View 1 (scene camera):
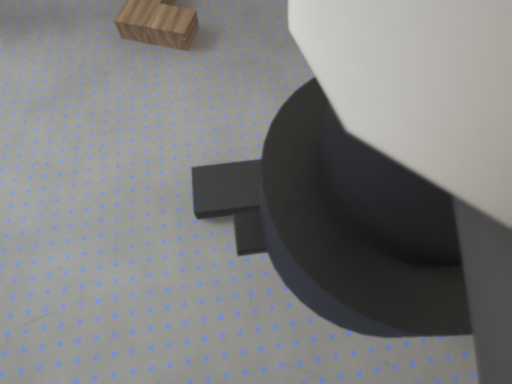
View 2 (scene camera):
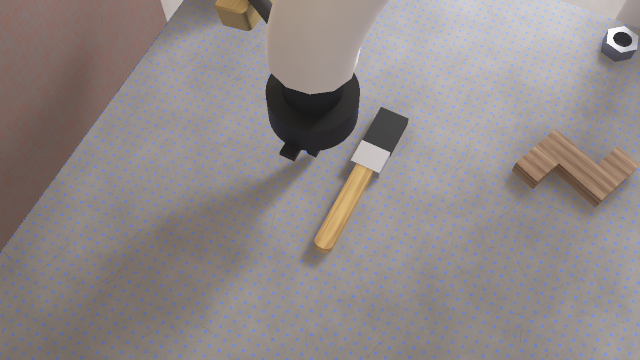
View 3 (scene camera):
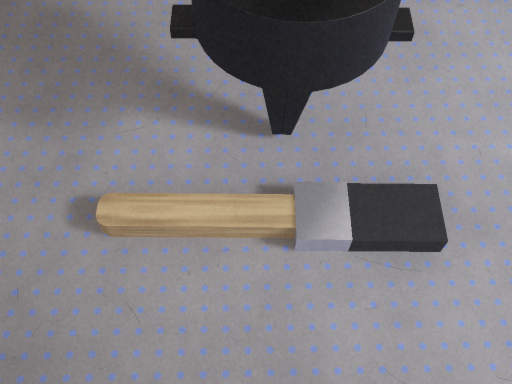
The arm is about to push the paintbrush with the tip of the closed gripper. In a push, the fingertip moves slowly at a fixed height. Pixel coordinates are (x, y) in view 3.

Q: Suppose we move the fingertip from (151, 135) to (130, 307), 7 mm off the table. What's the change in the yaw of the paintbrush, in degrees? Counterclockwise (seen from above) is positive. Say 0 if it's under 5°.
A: 31
